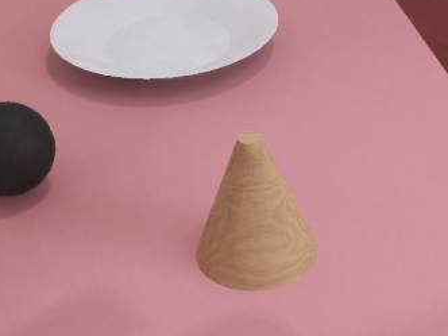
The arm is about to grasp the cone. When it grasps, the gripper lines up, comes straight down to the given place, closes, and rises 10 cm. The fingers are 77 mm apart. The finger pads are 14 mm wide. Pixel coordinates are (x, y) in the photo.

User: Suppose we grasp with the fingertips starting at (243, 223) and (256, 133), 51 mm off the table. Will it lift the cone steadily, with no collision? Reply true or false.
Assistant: true
